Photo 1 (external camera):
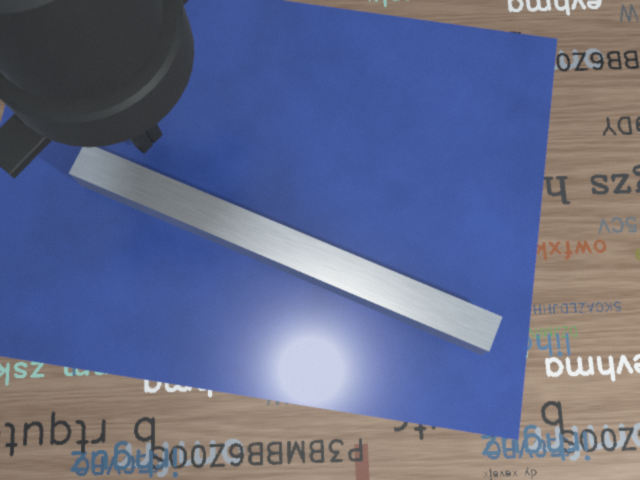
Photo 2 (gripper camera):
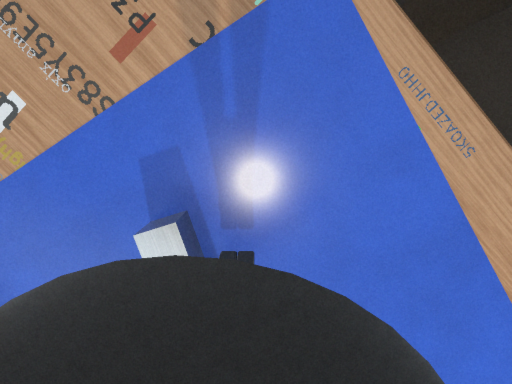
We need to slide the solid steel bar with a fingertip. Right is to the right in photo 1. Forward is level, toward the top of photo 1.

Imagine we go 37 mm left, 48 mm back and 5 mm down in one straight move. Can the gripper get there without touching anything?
No
